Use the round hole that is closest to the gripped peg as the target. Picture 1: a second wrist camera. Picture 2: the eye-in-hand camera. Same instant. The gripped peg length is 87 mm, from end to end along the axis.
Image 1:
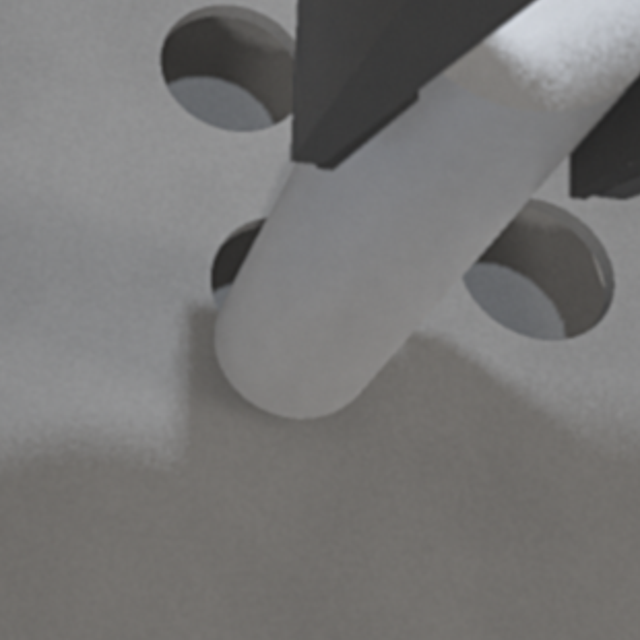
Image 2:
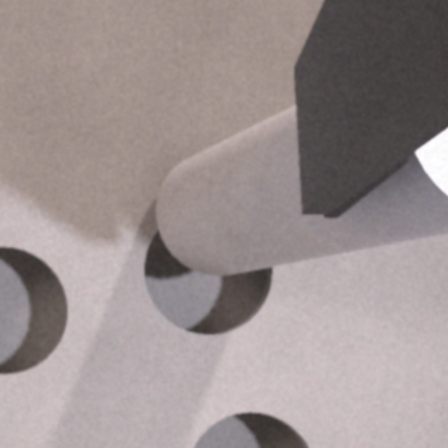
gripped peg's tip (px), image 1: (293, 342)
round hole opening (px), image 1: (288, 288)
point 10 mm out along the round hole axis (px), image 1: (312, 257)
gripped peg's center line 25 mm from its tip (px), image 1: (340, 274)
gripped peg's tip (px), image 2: (217, 213)
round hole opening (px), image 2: (208, 270)
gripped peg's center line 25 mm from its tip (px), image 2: (273, 194)
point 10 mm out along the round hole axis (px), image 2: (222, 269)
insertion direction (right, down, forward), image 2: [0.02, 0.07, 1.00]
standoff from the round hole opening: 3.5 mm
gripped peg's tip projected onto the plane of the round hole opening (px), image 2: (212, 214)
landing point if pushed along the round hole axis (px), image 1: (285, 352)
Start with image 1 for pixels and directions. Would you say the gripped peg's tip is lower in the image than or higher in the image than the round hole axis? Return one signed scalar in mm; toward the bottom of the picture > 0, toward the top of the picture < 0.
8.9
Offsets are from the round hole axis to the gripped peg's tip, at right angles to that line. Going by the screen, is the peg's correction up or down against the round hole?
The correction is up on the screen.
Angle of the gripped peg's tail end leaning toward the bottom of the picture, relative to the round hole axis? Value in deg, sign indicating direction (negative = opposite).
2
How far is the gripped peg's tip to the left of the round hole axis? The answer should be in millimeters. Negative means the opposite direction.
1.7
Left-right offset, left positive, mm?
1.7 mm
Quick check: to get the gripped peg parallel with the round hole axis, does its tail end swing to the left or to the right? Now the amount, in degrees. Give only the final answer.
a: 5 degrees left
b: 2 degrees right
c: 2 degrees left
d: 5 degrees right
d
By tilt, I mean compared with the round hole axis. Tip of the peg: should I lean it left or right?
Left.
